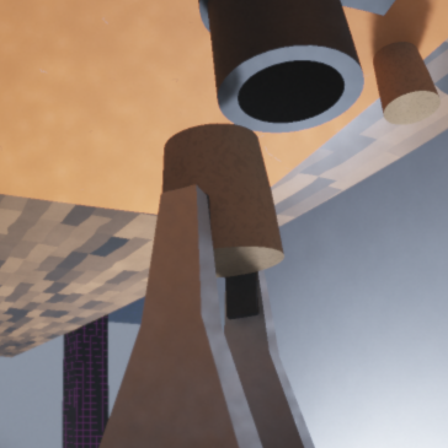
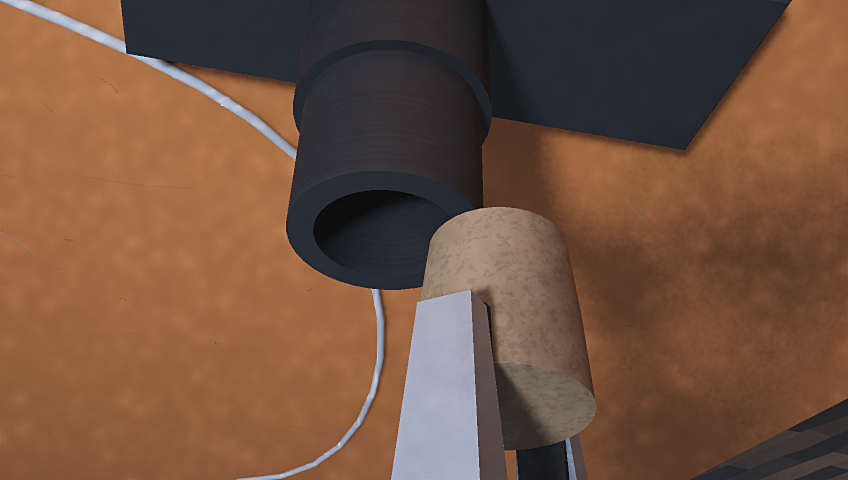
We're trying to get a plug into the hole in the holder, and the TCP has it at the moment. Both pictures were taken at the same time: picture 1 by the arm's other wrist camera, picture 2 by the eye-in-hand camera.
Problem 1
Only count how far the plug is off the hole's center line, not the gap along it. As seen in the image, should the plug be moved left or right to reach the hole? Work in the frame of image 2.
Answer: Left
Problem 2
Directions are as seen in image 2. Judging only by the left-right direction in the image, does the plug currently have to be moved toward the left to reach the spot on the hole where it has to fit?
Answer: Yes
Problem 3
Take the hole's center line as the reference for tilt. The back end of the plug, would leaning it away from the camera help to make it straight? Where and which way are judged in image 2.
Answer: Yes
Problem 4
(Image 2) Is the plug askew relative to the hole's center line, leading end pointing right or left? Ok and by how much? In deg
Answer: Right, 1°
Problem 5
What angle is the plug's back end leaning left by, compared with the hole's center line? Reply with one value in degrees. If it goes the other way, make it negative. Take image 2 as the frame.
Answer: 1
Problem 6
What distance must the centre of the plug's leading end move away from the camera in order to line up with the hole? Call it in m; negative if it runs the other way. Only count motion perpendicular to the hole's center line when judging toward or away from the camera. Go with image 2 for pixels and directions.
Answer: 0.0074
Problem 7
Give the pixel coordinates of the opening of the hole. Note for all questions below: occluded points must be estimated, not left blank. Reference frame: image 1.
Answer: (291, 94)
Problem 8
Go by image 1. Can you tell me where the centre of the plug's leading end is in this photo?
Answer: (211, 146)
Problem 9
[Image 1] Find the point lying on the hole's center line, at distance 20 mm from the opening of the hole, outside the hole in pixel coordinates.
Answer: (306, 177)
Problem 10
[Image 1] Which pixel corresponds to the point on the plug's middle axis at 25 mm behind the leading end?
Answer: (222, 258)
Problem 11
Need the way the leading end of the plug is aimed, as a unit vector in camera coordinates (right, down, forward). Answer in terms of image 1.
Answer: [-0.05, -0.90, 0.44]
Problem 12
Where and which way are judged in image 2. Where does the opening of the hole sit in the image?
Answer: (385, 236)
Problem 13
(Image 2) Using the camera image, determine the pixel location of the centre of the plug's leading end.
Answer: (497, 252)
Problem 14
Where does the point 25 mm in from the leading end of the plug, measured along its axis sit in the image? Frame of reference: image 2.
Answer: (500, 403)
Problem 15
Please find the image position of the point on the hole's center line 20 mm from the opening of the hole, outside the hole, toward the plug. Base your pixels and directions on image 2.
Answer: (378, 343)
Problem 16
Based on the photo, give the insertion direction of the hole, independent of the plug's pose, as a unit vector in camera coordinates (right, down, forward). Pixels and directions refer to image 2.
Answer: [0.02, -0.81, 0.59]
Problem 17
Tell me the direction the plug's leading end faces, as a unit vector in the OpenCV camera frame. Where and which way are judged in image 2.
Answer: [0.05, -0.78, 0.62]
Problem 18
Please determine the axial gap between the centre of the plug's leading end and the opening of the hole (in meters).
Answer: 0.0083 m
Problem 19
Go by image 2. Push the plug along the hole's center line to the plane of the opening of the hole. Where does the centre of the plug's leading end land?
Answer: (495, 209)
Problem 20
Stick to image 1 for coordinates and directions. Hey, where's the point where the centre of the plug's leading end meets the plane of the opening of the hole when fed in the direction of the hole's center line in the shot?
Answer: (208, 114)
